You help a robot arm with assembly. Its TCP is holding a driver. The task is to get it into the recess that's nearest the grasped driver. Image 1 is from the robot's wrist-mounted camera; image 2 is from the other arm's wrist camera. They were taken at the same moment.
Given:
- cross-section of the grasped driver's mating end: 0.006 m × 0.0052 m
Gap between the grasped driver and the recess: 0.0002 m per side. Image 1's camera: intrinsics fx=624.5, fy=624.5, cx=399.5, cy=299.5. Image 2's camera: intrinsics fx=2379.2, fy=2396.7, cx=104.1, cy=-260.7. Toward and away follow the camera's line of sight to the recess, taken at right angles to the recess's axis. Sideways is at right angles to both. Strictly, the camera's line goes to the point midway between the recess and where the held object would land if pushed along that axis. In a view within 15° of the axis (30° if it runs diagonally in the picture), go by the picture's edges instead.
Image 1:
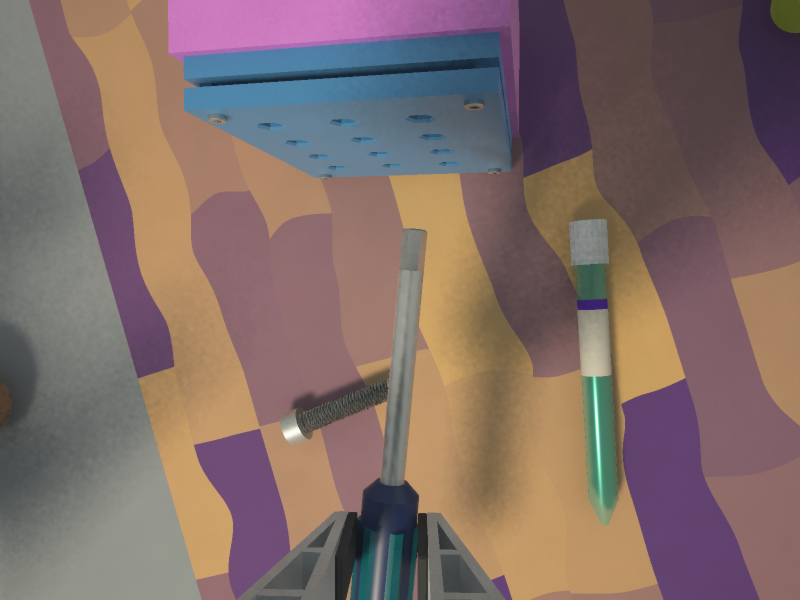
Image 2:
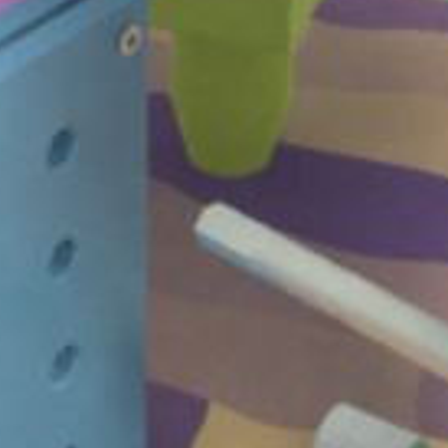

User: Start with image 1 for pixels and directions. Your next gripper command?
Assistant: Tilt the driver's rear end 5° to the right, pivoting on its tip. Roll it 10° anticlockwise, as seen from its rear end. Shift the driver 1.2 mm to the right. Then slide it straight in.
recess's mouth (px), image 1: (420, 118)
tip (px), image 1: (415, 229)
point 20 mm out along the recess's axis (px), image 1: (420, 202)
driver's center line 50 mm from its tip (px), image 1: (396, 433)
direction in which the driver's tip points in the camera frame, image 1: [0.09, -1.00, -0.04]
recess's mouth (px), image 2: (63, 149)
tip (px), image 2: (207, 222)
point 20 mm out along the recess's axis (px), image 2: (174, 200)
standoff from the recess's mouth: 26.5 mm
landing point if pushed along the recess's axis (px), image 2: (57, 153)
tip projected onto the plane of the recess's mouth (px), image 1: (415, 119)

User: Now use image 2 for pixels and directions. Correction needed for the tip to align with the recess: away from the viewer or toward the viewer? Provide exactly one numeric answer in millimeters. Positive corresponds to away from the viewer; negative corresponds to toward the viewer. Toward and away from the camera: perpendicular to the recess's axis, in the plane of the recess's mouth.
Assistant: 1.0

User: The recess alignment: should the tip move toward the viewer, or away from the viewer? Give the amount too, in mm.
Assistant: away, 1.0 mm
